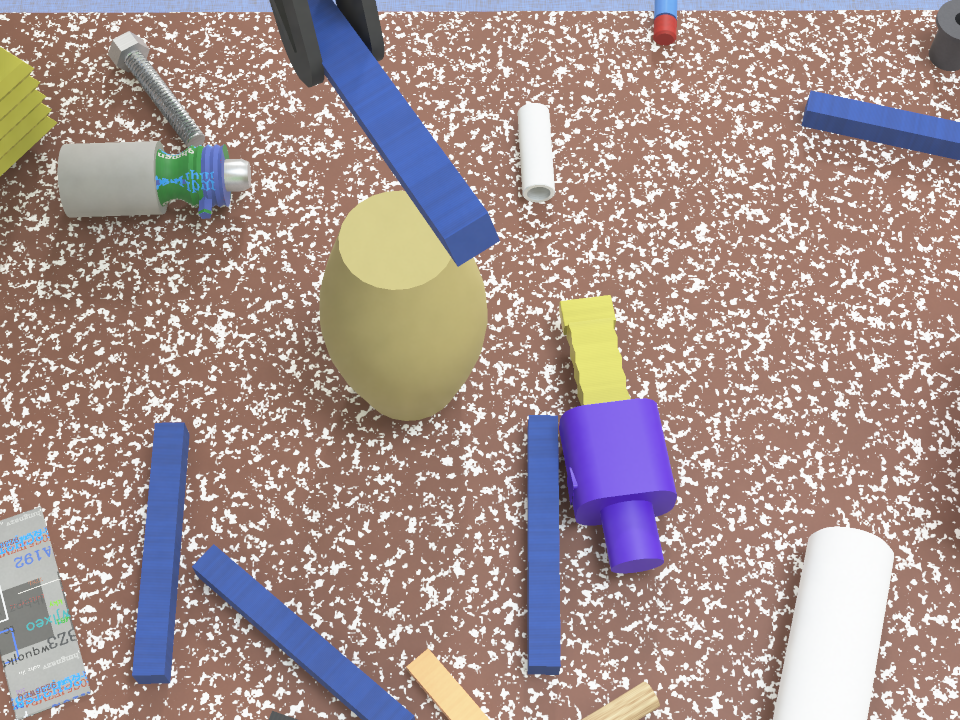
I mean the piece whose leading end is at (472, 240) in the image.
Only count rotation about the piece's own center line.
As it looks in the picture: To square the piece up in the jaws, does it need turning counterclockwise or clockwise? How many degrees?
clockwise, 14 degrees

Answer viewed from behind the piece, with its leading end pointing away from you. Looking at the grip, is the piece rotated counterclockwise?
no

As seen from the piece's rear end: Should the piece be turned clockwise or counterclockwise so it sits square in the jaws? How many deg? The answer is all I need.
counterclockwise, 14 degrees
